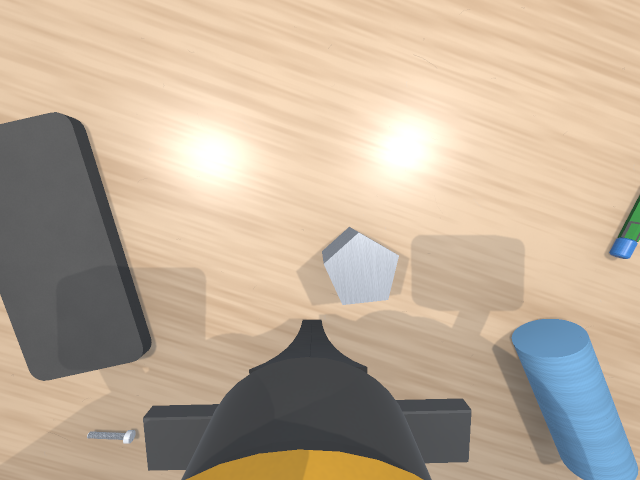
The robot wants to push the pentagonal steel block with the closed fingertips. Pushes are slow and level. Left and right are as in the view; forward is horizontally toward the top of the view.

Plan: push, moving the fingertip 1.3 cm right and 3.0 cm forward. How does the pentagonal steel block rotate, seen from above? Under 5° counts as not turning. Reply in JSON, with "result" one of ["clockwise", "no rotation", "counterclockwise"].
{"result": "clockwise"}

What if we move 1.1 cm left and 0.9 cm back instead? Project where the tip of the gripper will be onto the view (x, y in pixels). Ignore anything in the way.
(292, 341)

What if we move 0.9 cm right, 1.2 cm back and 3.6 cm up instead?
(331, 384)

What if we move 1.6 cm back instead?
(312, 353)
